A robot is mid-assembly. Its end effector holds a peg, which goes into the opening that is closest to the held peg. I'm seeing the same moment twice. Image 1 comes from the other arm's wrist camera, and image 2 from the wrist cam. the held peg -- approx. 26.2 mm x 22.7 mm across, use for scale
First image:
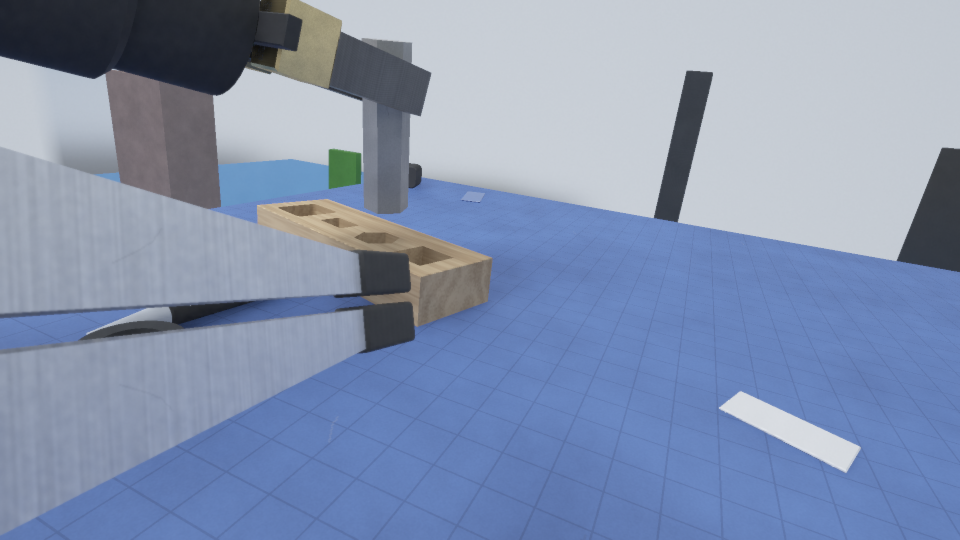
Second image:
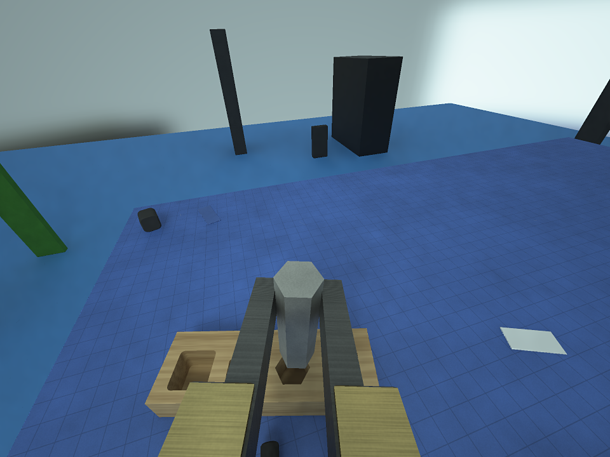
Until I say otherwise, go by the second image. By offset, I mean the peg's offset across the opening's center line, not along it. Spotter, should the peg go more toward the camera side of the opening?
Yes
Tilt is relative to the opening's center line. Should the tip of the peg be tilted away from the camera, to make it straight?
No
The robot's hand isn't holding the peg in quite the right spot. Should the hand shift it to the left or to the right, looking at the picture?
It should shift it to the left.
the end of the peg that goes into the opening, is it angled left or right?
left
